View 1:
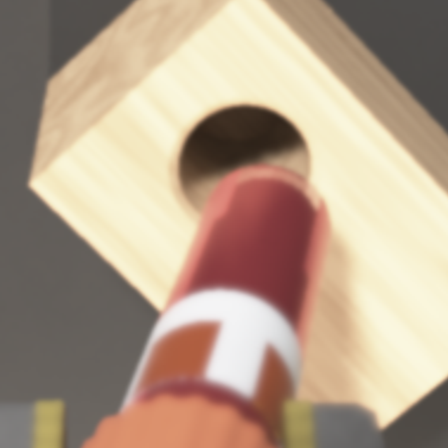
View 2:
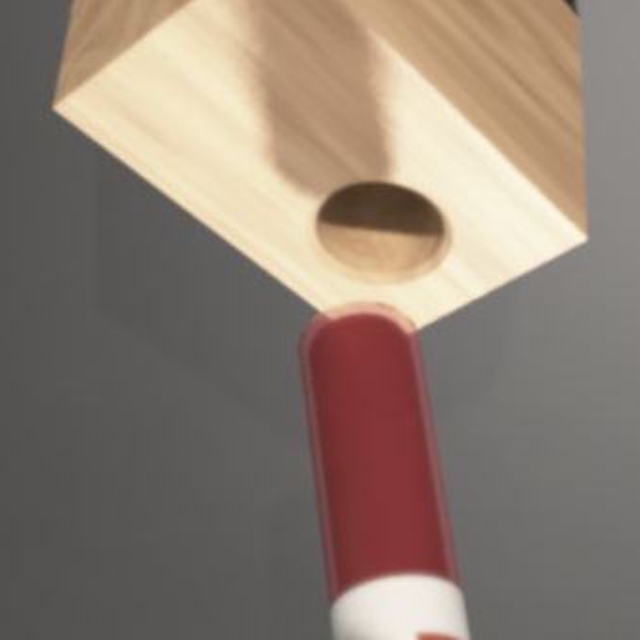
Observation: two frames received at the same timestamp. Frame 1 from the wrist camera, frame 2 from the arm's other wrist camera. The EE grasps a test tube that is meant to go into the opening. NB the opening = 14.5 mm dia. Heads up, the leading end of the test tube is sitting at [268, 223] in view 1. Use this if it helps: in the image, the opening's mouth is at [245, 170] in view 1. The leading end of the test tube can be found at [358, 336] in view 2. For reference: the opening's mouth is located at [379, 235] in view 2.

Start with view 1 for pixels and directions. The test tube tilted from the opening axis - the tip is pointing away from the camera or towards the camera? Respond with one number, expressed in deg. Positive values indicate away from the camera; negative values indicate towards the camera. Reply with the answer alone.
+2
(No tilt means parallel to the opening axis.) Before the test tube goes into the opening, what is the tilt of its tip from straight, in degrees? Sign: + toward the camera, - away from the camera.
-2°
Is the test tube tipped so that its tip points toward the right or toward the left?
Its tip points toward the right.
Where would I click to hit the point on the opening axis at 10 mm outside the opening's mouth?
[248, 205]
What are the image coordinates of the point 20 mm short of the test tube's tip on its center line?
[243, 301]
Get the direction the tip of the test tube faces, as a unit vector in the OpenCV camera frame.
[0.14, -0.39, 0.91]
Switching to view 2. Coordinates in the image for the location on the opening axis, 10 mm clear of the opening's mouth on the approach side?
[376, 305]
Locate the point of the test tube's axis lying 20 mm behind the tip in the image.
[380, 495]
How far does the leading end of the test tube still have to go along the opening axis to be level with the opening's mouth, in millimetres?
14.4 mm
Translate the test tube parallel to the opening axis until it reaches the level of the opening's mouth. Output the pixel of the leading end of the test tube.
[363, 233]
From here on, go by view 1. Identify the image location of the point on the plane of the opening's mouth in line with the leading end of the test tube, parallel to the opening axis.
[261, 171]
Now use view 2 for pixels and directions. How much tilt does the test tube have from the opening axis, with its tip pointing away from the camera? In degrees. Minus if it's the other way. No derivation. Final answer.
-1
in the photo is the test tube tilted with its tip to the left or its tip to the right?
left
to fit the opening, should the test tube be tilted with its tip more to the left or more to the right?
right
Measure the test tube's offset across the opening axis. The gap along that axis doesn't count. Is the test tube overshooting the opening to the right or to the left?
left
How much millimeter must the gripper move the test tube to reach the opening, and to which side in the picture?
1.8 mm to the right
